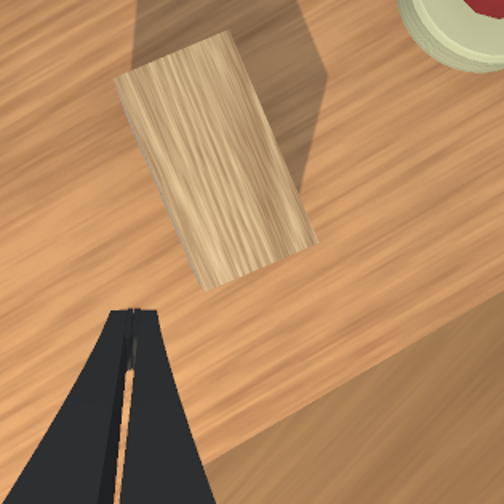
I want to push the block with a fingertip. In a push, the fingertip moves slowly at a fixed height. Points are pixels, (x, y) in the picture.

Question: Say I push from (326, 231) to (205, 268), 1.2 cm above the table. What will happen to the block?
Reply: It slides, and turns clockwise by about 40° (seen from above).
